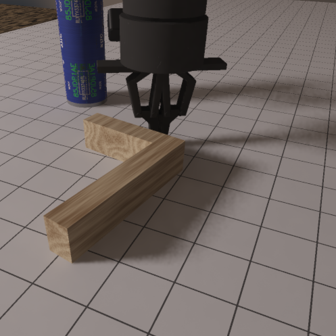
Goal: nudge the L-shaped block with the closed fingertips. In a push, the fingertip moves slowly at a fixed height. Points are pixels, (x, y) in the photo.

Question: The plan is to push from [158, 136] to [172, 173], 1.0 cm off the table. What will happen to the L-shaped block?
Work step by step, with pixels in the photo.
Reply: In the photo, it goes mostly down.
The center of mass is at [124, 169]. Projected to the push's height, it's at [124, 174].
The push's line passes right of the center of mass.
Pushing down, right of the center of mass, turns it clockwise.
Answer: It slides, and turns clockwise by about 15° (seen from above).
